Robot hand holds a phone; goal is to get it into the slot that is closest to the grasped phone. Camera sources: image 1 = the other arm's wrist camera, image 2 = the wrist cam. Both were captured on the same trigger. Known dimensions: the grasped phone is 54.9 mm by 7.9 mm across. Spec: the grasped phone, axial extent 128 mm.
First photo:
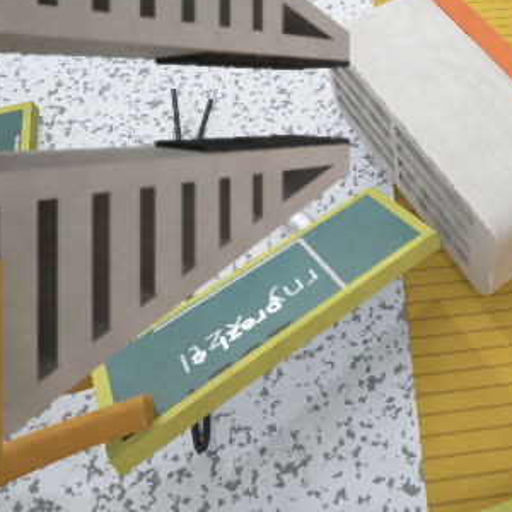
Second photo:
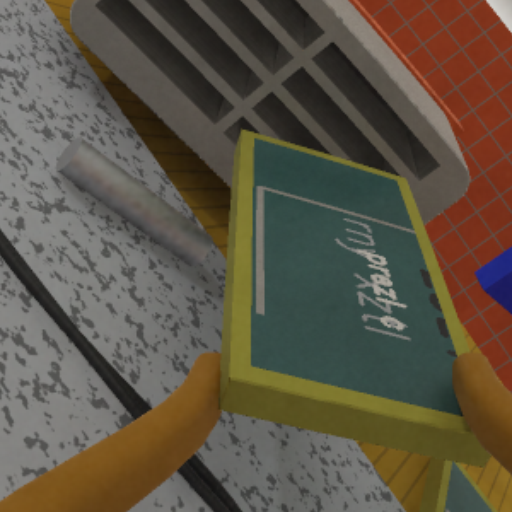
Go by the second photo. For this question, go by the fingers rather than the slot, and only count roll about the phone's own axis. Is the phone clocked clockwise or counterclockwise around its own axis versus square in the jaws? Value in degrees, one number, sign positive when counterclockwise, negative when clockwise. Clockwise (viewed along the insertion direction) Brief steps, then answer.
Across its leading end, its midline runs from (238,140) to (401,188)
Square in the fingers, that would run from (234,168) to (407,161)
So it's rolled about 20° clockwise
Final answer: -20
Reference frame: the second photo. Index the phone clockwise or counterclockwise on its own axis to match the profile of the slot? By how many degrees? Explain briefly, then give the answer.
Across its leading end, its midline runs from (238,140) to (401,188)
Matched to the slot, that would run from (263,103) to (375,221)
So it's rolled about 30° counterclockwise
Final answer: 30 degrees clockwise
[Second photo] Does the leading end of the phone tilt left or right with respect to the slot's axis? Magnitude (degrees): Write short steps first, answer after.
Leading end at (321,164)
50 mm back along its center line: (333,236)
If it were straight, that would be at (322,235)
The difference has a component of 11.5 px right
At about 3.79 px/mm, that's 11.5 / 3.79 = 3.0 mm
Its back end leans asin(3.0 / 50) = 3° that way, so its leading end points left
Final answer: 3 degrees left
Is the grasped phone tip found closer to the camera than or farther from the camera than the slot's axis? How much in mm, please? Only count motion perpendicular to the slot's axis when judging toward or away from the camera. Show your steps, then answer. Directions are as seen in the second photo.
The second photo: leading end at (321,164), slot at (318,159)
The first photo: leading end at (404,213), slot at (432,204)
Let g be the gap along the axis, d the offset away from the second photo's camera, and s the offset to the right in the second photo
s ≈ 1.1 mm
In the second photo it looks 1.4 mm out along the axis: 0.37 g + 0.93 d = 1.4
In the first photo it looks 12.3 mm out along the axis: 0.96 g + 0.08 d - 0.26 s = 12.3
Solving: g = 13.4 mm, d = -3.8 mm
Final answer: 3.8 mm closer
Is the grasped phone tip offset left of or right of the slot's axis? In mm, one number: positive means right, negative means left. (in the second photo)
1.1
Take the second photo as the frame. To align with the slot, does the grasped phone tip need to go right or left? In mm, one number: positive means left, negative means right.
1.1
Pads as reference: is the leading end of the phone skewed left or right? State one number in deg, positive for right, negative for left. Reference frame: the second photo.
-5
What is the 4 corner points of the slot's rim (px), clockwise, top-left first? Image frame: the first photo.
(397,156), (470,247), (469,256), (398,166)
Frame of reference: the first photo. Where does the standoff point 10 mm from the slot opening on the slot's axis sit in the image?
(413,216)
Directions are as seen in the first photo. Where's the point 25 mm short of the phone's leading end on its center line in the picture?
(356,245)
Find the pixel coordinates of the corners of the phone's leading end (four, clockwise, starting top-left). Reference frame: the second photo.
(241,128), (405,178), (396,199), (234,151)
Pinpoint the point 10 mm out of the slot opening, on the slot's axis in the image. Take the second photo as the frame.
(318,171)
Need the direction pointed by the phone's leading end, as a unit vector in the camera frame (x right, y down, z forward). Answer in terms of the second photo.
[-0.08, -0.59, 0.80]
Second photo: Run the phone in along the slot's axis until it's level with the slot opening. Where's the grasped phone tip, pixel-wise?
(321,149)
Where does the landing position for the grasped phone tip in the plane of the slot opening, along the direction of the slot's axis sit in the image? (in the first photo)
(429,197)
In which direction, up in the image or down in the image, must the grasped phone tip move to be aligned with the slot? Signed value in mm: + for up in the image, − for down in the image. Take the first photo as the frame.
-3.4
